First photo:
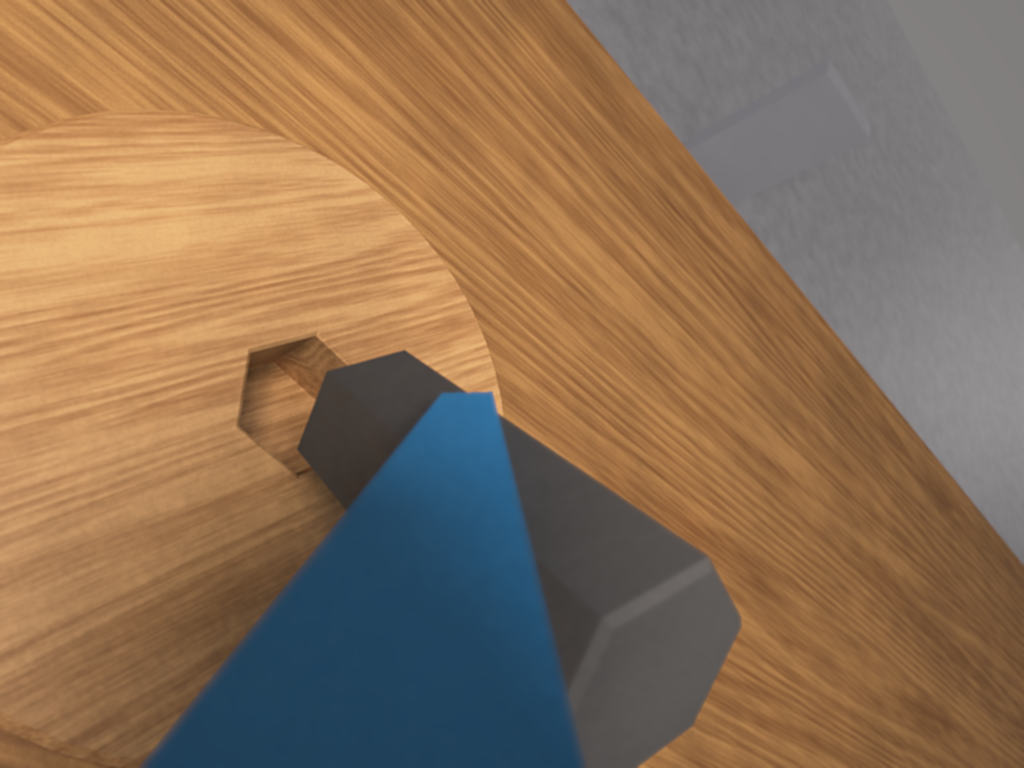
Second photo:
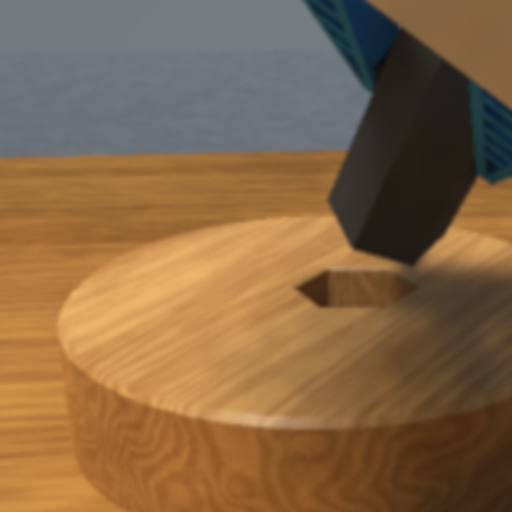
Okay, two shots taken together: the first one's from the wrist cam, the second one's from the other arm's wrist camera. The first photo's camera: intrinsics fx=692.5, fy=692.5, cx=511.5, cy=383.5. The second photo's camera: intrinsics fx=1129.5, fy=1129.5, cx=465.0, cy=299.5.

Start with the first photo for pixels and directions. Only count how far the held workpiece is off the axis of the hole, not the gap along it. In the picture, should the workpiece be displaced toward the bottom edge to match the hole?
No
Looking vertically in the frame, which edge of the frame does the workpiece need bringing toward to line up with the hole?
The top edge
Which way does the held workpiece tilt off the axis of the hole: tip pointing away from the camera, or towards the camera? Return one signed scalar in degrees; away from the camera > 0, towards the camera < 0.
18
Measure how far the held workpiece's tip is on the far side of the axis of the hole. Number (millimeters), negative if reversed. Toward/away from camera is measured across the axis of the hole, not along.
0
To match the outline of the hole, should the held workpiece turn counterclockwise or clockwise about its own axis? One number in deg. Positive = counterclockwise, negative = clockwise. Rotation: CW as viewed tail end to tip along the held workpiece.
-1
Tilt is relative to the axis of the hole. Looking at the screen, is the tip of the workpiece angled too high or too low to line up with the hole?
Too high
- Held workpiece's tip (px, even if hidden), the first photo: (373, 421)
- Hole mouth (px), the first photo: (309, 402)
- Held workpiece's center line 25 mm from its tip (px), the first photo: (427, 471)
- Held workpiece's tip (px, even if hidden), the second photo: (385, 220)
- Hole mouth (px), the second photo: (355, 286)
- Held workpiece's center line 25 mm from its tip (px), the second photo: (415, 160)
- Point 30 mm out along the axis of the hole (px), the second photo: (355, 187)
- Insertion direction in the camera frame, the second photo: [-0.04, 0.92, 0.38]
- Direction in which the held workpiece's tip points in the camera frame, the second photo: [-0.37, 0.58, 0.73]
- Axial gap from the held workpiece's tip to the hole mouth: 22 mm
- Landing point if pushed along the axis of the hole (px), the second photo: (384, 292)
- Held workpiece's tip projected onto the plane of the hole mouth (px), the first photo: (326, 439)
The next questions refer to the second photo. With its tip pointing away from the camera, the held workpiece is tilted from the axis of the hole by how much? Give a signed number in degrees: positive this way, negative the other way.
30
